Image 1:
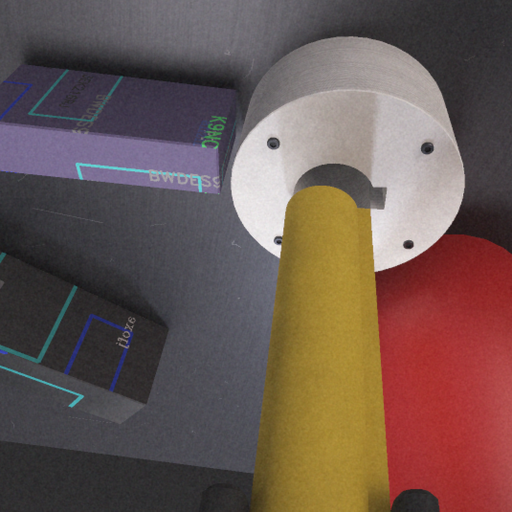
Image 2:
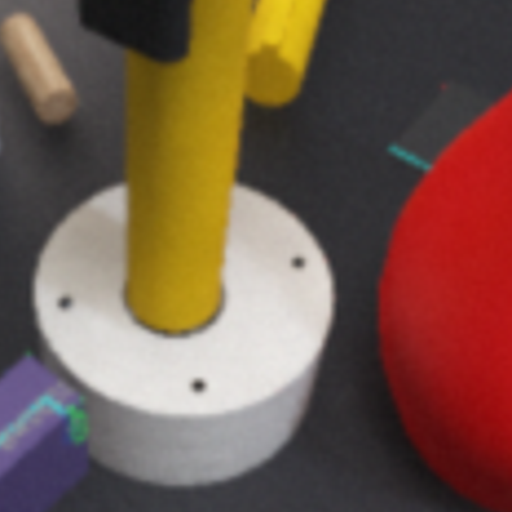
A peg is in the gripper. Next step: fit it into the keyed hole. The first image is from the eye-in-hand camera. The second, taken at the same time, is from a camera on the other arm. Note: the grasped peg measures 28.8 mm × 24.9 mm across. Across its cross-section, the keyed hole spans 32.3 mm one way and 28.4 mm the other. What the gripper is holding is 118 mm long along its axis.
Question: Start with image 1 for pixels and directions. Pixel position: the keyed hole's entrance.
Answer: (333, 197)

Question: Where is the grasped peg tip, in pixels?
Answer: (321, 214)

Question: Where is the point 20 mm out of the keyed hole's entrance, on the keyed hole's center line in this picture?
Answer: (333, 236)

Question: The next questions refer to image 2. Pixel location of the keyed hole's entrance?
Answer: (174, 294)

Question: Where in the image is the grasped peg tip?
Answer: (173, 291)

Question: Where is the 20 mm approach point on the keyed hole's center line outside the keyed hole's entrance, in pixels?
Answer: (177, 246)

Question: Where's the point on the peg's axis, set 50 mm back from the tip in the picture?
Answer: (180, 154)

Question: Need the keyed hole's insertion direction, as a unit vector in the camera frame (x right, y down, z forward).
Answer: [-0.03, 0.62, 0.79]

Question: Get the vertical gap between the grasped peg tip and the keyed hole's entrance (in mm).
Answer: 7 mm

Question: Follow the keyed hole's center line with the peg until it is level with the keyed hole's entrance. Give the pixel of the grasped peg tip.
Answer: (172, 308)

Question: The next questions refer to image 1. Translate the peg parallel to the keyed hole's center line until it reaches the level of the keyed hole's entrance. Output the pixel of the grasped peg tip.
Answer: (322, 201)

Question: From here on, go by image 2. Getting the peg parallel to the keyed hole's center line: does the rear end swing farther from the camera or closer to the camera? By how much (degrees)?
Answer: 0 degrees

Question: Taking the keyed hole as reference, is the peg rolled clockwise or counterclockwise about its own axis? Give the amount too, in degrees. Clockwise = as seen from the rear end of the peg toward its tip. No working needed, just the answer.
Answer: 0 degrees

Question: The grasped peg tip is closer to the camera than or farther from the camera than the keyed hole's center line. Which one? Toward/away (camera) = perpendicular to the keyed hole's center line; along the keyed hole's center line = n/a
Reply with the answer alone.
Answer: Closer
